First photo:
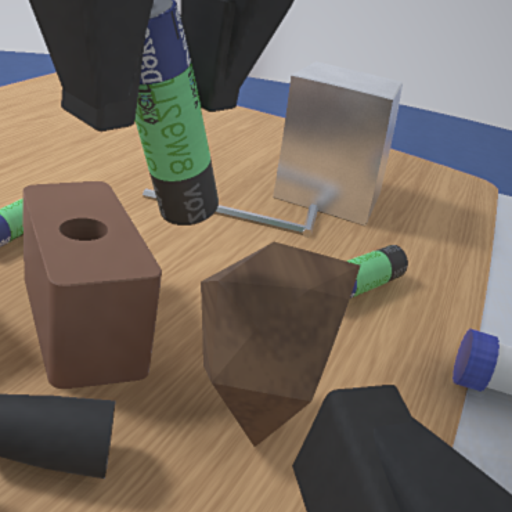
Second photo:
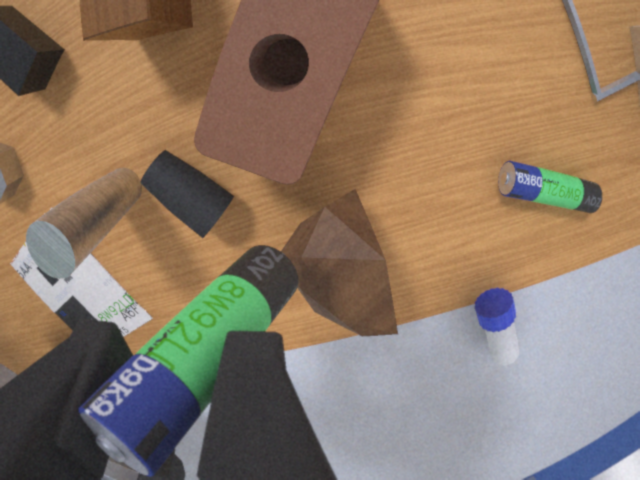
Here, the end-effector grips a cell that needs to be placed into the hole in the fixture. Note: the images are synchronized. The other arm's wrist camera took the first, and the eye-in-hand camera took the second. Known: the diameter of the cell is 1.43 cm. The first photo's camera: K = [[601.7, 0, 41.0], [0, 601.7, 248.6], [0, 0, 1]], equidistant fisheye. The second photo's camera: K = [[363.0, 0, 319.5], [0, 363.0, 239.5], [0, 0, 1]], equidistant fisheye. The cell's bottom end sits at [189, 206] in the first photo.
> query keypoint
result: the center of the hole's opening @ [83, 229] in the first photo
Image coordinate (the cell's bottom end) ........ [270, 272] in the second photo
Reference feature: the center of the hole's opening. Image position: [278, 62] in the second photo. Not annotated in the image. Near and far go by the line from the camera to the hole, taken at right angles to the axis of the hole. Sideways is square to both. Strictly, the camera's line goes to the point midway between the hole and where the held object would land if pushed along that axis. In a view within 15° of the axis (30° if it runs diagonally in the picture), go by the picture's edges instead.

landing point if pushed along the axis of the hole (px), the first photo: [177, 298]
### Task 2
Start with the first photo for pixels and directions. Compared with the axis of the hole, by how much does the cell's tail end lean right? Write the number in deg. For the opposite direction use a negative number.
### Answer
-16
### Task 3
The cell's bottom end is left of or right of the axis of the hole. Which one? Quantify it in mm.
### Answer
right, 28 mm
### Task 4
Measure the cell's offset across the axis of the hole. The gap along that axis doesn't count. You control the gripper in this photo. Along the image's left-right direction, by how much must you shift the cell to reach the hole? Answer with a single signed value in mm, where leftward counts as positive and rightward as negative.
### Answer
+28 mm
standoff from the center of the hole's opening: 26 mm
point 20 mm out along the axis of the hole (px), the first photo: [85, 168]
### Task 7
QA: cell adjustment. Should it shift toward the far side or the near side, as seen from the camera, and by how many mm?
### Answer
Far side, 34 mm
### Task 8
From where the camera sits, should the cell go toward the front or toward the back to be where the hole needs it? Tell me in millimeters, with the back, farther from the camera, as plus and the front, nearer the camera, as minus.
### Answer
+34 mm
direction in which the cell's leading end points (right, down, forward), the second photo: [0.36, -0.44, 0.82]
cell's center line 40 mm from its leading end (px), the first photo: [152, 54]
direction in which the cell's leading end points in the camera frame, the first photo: [0.32, 0.72, 0.61]
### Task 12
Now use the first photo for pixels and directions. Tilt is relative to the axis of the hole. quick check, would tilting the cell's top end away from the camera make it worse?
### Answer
no
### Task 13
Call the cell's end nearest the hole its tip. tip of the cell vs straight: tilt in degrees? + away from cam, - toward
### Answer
+14°
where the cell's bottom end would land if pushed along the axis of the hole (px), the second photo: [281, 222]
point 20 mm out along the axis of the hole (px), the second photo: [267, 64]
